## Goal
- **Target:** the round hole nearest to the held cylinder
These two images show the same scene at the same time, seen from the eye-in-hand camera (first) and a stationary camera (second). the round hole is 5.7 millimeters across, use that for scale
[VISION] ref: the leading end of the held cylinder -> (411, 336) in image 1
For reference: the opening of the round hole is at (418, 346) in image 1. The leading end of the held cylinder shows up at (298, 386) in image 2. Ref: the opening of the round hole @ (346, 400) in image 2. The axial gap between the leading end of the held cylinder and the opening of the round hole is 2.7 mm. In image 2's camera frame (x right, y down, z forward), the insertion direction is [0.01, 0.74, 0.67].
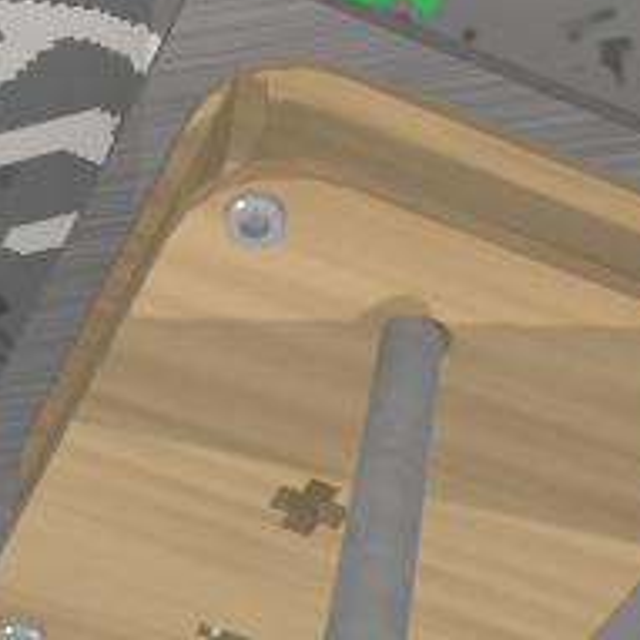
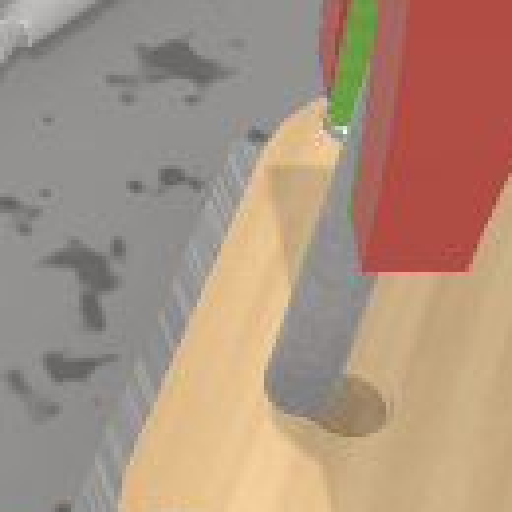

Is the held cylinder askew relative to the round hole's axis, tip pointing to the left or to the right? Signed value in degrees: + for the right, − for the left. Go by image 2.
-3.8
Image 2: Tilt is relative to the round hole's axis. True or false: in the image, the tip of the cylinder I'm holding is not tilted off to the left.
False
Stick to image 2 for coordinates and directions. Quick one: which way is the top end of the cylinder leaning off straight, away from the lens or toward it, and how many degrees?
Toward the lens, 10.3°
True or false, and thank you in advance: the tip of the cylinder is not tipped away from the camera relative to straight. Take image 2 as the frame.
False
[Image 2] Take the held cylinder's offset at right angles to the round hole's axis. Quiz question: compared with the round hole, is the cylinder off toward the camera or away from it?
Toward it
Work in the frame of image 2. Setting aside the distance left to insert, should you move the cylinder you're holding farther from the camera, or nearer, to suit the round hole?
Farther
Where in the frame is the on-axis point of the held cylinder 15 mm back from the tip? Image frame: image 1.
(385, 505)
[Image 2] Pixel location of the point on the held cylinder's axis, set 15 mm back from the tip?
(335, 283)
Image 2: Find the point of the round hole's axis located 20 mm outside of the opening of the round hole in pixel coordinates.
(387, 217)
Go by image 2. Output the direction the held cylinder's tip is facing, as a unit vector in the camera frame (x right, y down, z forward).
[0.00, 0.60, 0.80]
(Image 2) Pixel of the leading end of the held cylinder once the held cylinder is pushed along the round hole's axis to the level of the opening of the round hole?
(293, 410)
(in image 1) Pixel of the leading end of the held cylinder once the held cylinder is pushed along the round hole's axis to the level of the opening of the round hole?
(409, 310)
